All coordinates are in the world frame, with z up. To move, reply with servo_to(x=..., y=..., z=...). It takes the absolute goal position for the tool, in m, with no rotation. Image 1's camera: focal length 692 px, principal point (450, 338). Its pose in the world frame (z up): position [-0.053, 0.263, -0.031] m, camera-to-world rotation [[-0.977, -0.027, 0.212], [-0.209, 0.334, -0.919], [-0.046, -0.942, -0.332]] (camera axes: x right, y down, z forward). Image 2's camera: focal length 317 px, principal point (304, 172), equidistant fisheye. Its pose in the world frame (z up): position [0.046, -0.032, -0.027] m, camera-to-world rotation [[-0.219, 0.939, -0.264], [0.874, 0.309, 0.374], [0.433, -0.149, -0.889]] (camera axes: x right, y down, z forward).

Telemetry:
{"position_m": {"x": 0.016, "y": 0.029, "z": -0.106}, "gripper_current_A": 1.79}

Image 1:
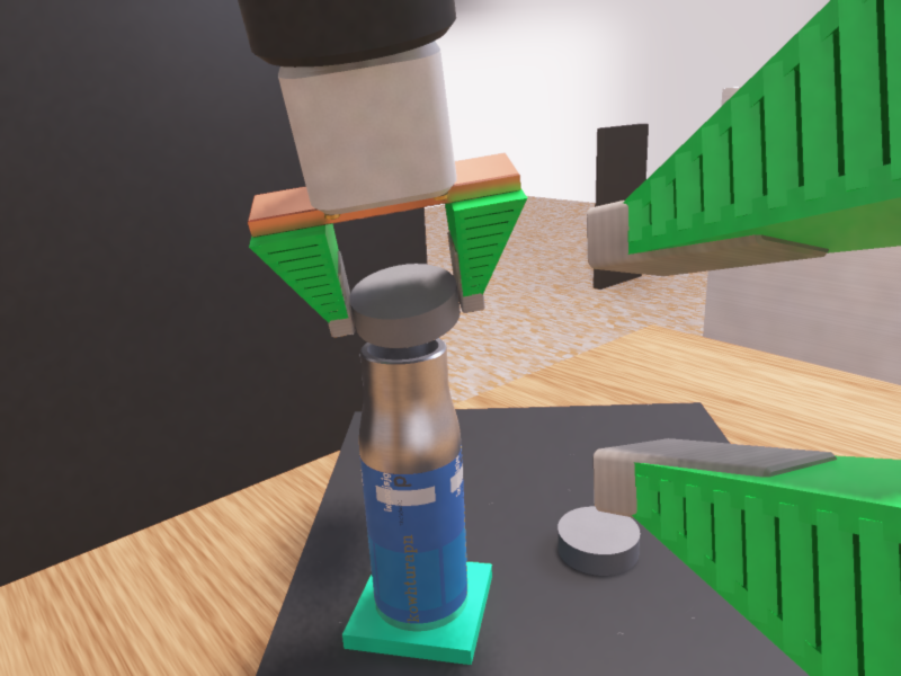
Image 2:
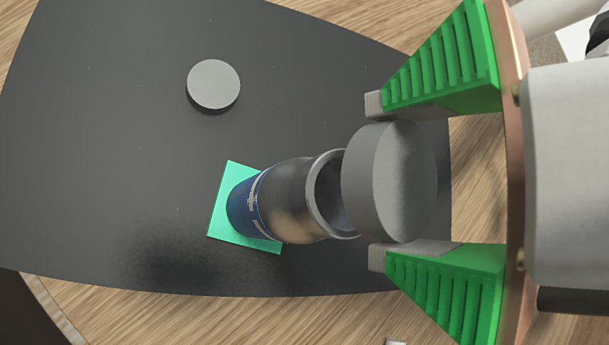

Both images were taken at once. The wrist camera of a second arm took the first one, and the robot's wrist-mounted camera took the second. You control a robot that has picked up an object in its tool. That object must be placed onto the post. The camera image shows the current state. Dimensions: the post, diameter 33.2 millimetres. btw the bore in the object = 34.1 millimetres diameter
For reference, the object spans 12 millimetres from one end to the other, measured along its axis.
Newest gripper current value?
1.79 A
